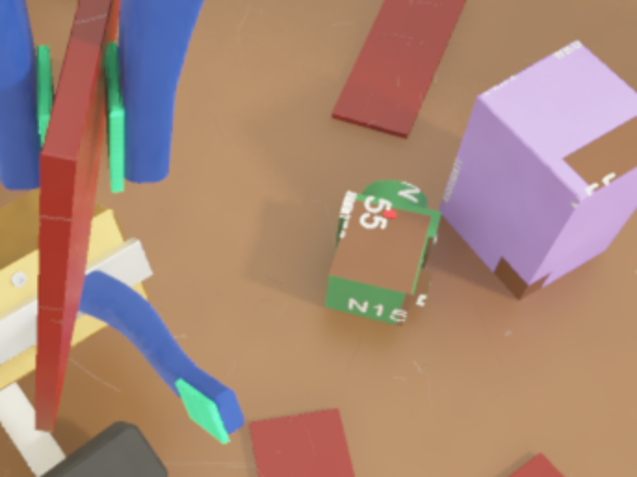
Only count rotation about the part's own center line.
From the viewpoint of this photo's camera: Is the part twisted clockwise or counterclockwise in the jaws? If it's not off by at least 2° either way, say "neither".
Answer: Clockwise

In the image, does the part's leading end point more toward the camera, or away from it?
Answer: Away

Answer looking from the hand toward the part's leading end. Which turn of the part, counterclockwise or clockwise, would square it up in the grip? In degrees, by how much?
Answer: Counterclockwise, 13°

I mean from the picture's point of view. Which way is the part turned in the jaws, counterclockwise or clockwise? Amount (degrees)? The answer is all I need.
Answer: Clockwise, 13°
